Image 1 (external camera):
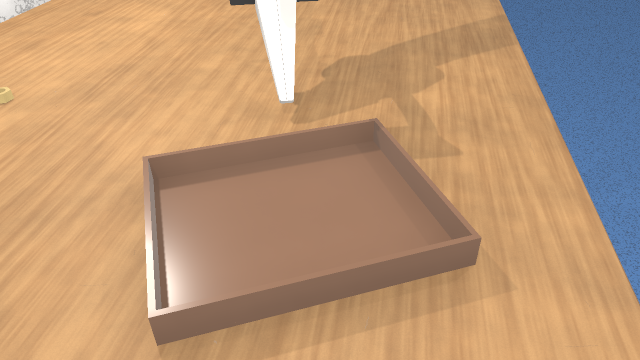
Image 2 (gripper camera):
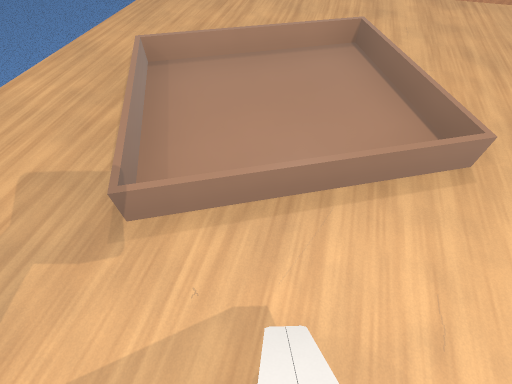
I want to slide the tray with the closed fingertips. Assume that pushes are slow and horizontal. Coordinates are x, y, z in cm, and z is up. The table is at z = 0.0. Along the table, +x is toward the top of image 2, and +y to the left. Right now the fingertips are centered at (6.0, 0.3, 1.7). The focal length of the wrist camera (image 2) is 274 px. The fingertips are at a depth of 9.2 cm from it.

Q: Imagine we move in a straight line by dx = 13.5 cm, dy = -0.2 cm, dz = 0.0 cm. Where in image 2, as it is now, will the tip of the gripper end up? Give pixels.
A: (274, 100)

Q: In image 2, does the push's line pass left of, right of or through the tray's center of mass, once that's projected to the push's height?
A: Through it

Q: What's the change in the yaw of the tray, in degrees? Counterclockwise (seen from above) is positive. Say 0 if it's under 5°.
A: 0
